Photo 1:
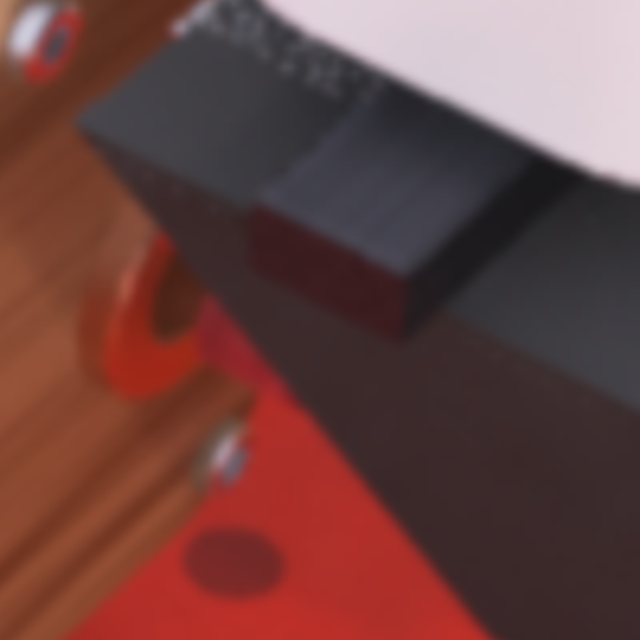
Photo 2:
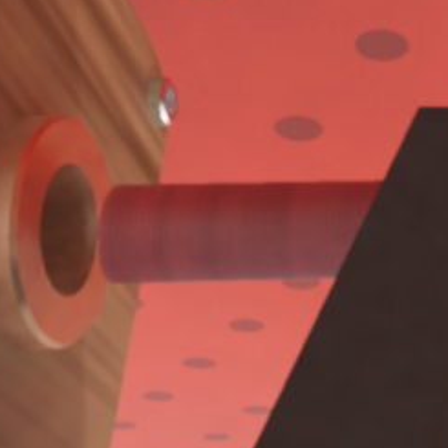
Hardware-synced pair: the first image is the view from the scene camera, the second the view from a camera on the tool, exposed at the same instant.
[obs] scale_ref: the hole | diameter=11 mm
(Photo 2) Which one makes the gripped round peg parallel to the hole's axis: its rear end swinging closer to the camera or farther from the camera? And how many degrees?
0°

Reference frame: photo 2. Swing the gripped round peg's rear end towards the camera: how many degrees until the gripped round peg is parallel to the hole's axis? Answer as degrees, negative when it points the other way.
0

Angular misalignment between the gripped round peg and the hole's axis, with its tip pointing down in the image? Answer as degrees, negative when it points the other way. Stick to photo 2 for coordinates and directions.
-2

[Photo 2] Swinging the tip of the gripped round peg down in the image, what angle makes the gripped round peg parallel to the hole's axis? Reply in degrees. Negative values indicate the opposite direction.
2

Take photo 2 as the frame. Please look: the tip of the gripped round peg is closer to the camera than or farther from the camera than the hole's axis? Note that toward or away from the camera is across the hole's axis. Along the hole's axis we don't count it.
farther

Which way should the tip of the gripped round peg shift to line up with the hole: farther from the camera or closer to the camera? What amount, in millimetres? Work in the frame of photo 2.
closer, 1.1 mm
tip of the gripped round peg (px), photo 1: [234, 302]
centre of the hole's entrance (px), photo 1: [200, 268]
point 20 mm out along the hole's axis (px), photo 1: [468, 411]
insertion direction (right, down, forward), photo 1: [-0.73, -0.45, 0.51]
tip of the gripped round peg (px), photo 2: [117, 234]
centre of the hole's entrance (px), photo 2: [70, 229]
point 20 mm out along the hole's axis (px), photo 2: [313, 216]
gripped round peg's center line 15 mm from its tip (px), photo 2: [297, 230]
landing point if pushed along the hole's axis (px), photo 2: [76, 236]
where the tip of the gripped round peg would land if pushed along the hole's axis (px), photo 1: [189, 278]

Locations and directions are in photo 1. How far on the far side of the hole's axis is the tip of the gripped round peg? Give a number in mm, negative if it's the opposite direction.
-0.9

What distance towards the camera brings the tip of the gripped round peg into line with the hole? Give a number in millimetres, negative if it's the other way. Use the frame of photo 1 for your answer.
-0.9

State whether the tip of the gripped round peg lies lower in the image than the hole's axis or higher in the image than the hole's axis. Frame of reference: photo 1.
lower
